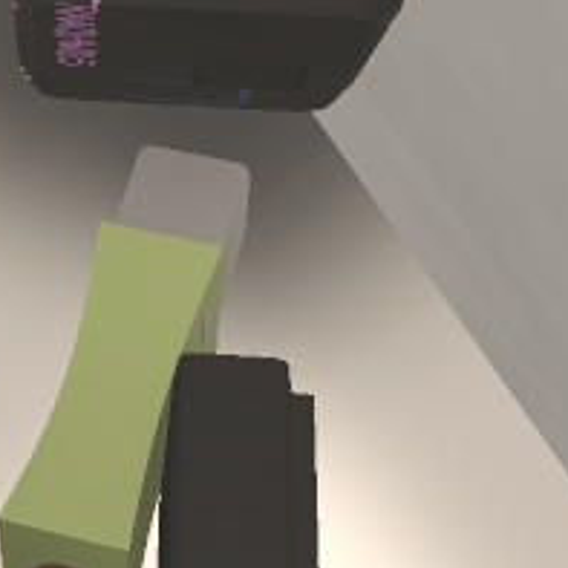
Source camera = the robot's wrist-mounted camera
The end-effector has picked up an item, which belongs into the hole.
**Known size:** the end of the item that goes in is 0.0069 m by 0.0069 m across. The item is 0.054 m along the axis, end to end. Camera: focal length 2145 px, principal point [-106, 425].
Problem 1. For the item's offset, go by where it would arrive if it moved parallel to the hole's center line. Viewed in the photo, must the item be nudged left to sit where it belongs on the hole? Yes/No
No
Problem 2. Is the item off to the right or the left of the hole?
It's off to the left.
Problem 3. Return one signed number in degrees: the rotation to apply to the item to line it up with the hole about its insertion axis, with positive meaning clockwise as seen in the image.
6
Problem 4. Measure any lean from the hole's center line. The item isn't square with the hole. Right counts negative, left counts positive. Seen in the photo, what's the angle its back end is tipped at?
11°
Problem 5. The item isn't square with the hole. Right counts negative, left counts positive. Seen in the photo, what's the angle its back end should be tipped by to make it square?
-11°
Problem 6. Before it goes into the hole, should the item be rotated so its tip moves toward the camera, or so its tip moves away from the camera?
It should be rotated so its tip moves toward the camera.
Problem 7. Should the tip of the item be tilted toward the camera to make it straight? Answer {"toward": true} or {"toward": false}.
{"toward": true}
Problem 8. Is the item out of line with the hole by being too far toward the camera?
Yes
